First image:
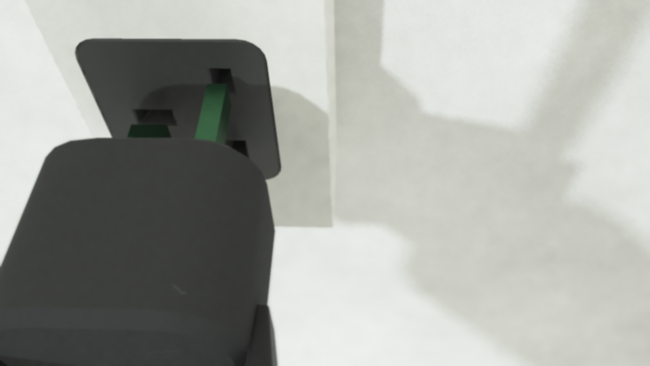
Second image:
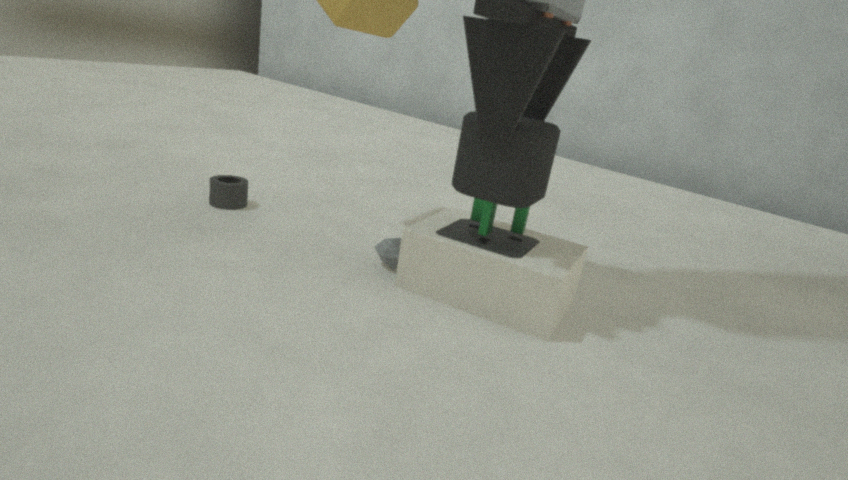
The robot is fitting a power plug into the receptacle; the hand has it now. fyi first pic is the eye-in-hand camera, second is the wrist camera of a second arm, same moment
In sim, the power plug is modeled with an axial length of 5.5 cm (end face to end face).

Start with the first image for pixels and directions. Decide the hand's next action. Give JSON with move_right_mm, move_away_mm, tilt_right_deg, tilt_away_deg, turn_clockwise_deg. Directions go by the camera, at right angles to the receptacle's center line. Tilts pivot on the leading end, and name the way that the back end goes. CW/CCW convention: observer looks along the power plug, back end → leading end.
{"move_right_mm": 0.0, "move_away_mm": -0.1, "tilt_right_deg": 0, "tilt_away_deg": 0, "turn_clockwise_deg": 0}
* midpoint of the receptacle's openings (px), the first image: (188, 118)
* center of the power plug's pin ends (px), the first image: (185, 129)
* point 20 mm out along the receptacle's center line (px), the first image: (170, 189)
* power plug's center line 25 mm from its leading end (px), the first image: (162, 223)
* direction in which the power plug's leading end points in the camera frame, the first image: [0.04, -0.79, 0.61]
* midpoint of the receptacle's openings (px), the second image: (488, 236)
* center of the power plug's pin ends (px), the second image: (490, 230)
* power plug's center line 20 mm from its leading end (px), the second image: (498, 191)
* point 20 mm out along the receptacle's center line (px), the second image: (496, 198)
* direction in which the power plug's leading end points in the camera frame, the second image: [-0.16, 0.93, 0.33]
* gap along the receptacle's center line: 3.3 mm
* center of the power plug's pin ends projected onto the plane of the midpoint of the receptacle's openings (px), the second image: (488, 236)
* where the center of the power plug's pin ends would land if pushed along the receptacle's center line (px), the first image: (188, 118)
